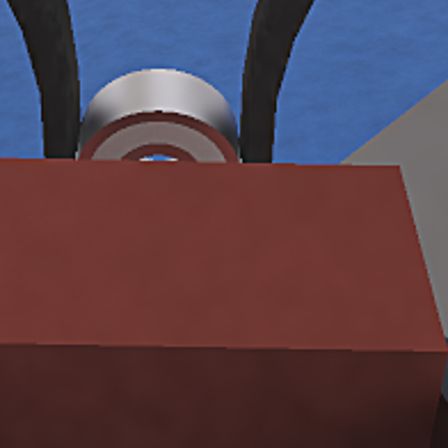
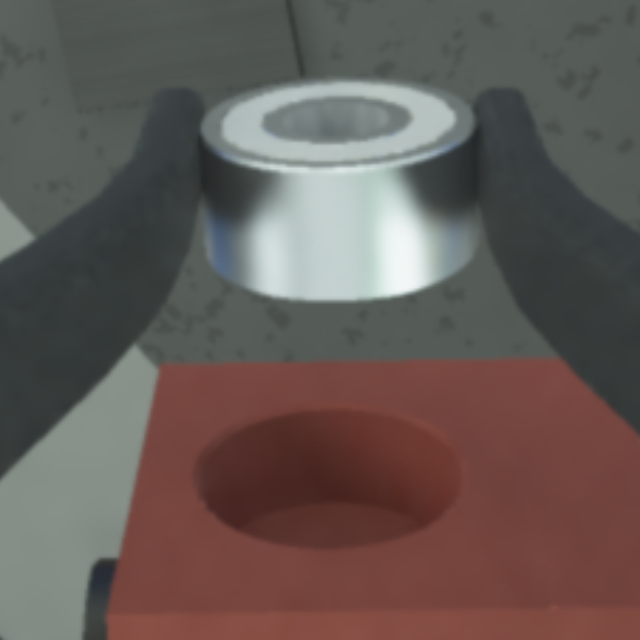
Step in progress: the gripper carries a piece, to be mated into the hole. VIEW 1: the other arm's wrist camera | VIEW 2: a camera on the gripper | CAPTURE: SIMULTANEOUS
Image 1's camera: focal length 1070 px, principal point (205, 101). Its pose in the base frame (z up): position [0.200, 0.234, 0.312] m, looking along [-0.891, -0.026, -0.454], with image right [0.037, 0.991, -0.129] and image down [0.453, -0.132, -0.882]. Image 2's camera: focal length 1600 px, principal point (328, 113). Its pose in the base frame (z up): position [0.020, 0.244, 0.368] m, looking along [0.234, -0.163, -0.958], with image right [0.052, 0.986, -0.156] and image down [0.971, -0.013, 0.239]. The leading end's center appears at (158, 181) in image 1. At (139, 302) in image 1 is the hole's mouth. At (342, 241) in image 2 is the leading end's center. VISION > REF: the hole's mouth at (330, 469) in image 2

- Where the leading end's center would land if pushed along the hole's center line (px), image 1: (151, 295)
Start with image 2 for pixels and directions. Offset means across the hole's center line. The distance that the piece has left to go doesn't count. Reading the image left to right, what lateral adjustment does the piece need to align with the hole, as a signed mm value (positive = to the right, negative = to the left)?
-1.5 mm
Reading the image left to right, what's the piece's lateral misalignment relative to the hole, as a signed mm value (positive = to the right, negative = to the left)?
+1.5 mm
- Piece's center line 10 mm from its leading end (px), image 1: (159, 142)
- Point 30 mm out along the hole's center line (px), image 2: (324, 179)
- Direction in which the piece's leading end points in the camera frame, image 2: [0.04, 0.95, 0.32]
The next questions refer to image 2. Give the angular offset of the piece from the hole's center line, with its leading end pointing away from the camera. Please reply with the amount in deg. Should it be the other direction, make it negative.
0
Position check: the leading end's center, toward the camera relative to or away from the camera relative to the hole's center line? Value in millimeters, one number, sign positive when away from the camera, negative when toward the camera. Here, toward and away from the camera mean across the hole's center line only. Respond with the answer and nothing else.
-1.2
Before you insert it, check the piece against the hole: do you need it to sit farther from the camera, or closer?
Farther
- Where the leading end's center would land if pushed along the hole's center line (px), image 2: (345, 476)
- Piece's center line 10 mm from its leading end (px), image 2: (337, 137)
